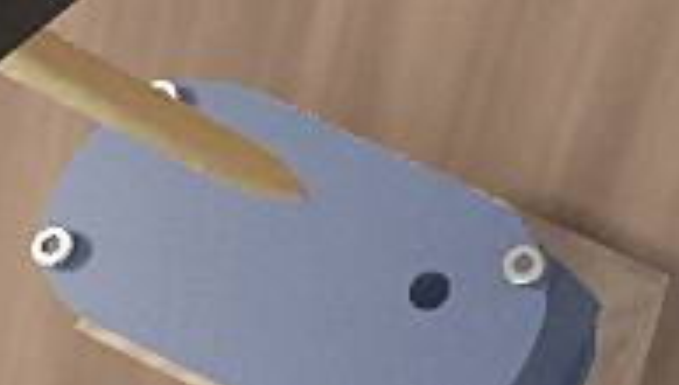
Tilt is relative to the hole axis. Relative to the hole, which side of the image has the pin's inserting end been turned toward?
Right

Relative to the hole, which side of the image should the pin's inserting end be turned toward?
Left
